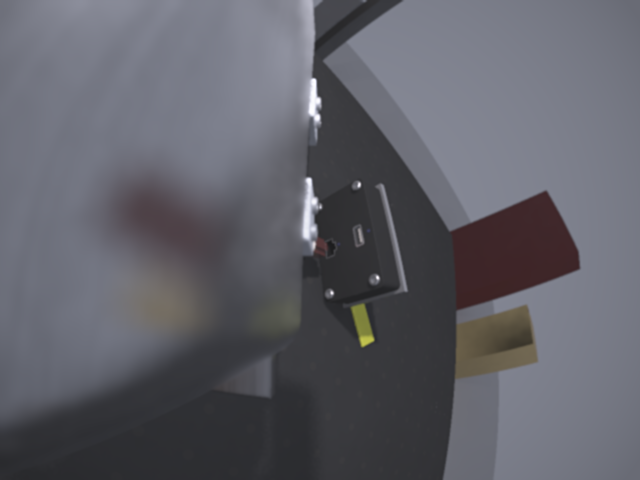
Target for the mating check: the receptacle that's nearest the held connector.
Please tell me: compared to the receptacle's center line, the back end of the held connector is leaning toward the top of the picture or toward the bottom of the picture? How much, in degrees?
up, 4.5°

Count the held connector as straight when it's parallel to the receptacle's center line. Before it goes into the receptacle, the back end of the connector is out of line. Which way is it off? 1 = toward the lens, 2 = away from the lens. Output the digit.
1

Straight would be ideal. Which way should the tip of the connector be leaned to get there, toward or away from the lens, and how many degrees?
Toward the lens, 8.7°

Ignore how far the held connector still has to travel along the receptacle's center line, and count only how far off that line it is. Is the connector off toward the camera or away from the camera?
toward the camera

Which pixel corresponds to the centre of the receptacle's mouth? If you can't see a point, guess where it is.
(329, 248)

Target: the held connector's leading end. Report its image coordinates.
(320, 249)

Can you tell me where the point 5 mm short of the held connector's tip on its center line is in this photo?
(316, 247)

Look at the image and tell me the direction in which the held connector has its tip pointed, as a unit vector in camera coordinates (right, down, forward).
[0.57, 0.25, 0.79]

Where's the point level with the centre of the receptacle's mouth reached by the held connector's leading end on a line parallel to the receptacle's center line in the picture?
(332, 252)

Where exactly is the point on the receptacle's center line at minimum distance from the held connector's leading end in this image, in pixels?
(317, 245)

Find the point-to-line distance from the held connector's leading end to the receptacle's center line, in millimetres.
4 mm
